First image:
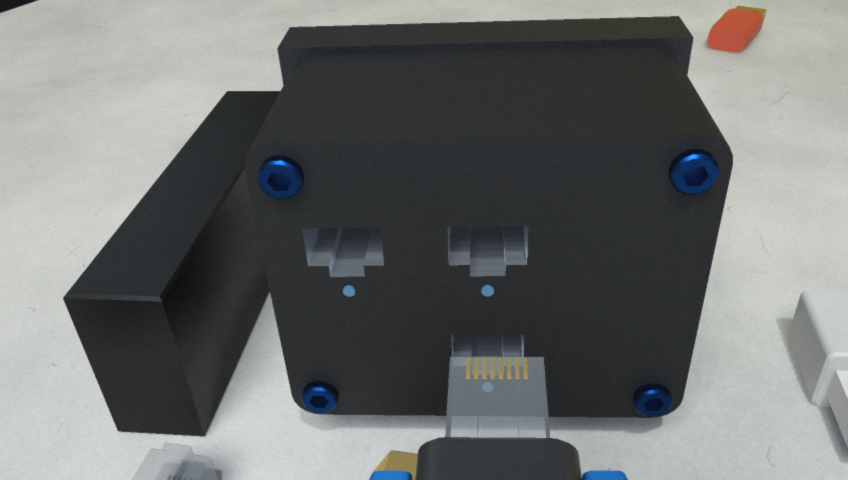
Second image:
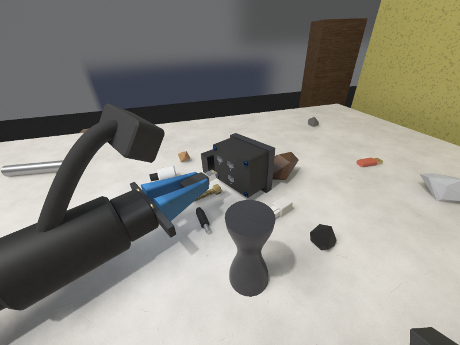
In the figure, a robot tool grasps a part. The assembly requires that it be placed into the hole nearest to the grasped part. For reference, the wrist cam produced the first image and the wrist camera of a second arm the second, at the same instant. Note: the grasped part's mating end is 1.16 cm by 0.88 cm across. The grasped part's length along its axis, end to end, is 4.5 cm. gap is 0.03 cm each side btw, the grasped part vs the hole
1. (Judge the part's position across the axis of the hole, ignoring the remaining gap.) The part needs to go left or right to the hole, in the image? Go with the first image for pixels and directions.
Left
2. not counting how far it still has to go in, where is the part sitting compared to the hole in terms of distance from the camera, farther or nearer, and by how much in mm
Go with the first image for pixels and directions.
farther, 1.8 mm
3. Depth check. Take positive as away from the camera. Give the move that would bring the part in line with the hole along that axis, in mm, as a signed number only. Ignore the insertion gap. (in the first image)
-1.8
